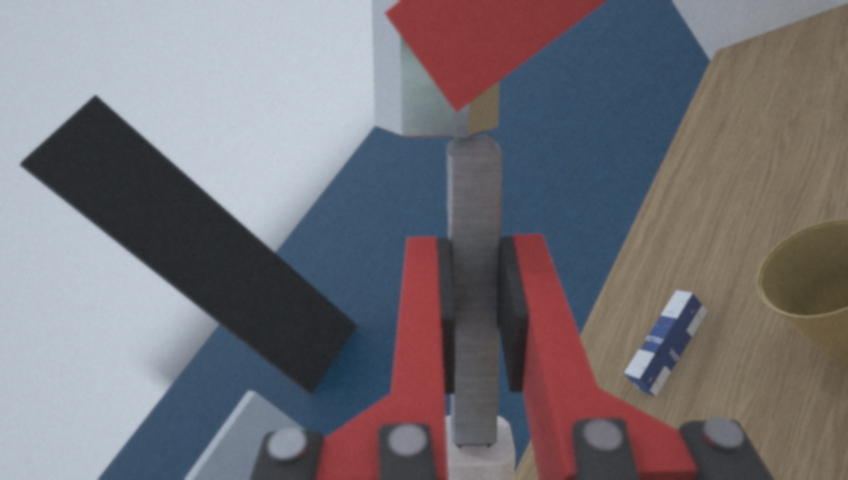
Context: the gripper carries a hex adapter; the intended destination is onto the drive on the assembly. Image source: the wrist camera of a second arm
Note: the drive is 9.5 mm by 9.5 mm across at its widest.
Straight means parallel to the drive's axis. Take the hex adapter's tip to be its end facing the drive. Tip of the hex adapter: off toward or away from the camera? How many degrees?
Toward, 2°
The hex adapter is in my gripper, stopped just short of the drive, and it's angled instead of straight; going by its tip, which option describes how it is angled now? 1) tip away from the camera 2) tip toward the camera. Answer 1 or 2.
2
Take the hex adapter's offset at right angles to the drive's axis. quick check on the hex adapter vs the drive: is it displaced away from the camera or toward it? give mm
away from the camera, 4 mm
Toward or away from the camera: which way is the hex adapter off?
Away from the camera
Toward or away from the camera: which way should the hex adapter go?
Toward the camera
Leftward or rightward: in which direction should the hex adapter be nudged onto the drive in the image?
Rightward
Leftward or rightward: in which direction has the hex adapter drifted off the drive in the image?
Leftward
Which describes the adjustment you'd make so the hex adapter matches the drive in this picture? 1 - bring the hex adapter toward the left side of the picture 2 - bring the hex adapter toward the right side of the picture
2
